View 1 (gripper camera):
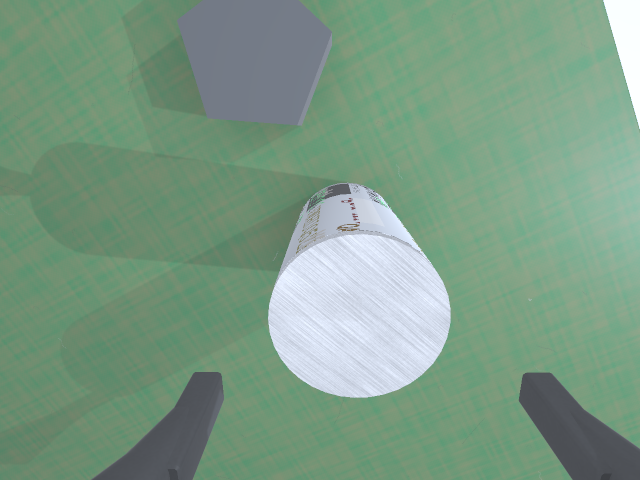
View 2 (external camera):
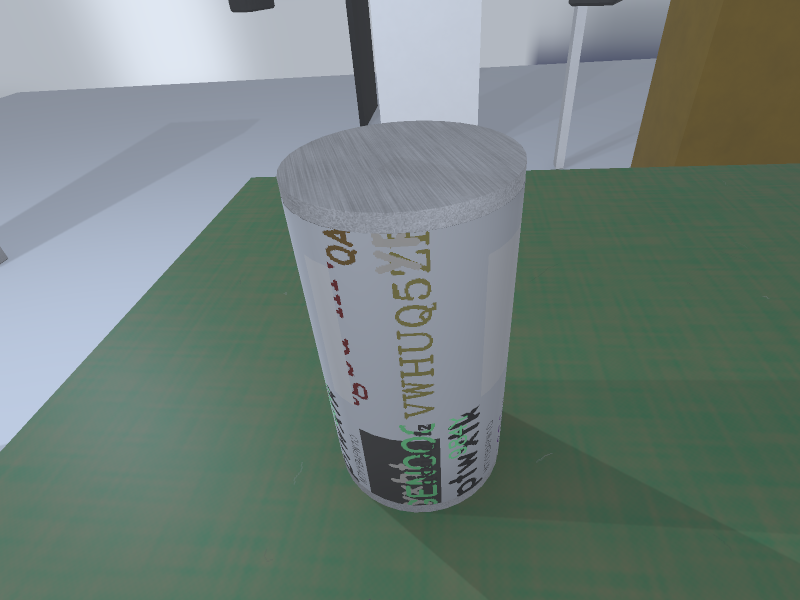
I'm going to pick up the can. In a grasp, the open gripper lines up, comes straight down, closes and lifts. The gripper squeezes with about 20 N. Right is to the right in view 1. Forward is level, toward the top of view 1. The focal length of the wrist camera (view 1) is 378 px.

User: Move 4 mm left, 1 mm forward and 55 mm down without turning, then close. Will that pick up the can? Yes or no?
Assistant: Yes

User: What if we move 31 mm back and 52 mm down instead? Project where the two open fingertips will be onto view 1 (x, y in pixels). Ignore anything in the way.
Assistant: (260, 368) and (451, 368)

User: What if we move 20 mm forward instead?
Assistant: (217, 323) and (531, 322)

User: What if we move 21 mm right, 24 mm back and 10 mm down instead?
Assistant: (303, 429) and (562, 431)

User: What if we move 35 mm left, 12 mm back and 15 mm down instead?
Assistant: (132, 384) and (382, 385)

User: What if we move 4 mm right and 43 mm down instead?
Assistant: (264, 314) and (477, 313)

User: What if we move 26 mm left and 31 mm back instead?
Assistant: (146, 469) and (416, 472)

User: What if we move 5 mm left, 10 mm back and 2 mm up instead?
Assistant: (207, 420) and (499, 422)
